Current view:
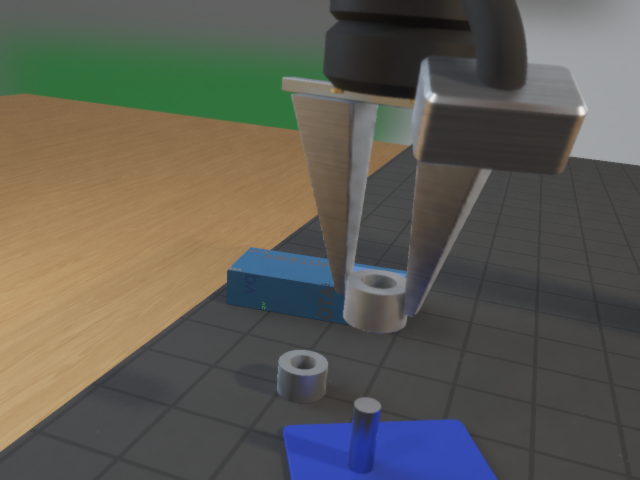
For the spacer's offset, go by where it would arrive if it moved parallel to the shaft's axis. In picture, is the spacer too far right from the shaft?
No
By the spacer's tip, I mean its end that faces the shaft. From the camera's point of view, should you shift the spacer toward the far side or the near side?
The near side
